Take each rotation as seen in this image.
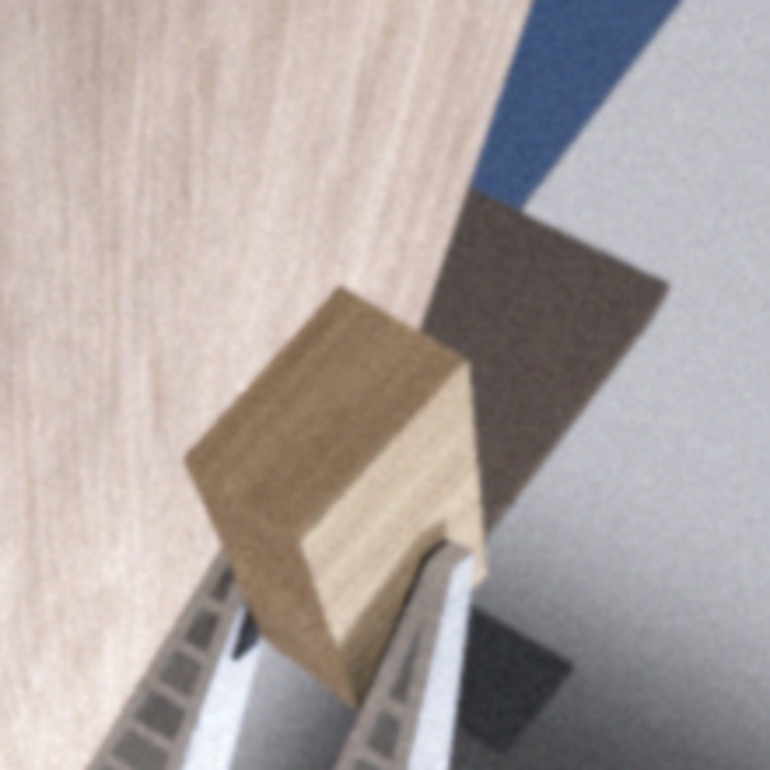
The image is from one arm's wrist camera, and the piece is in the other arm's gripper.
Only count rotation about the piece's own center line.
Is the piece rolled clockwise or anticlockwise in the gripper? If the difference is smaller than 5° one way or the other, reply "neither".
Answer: clockwise
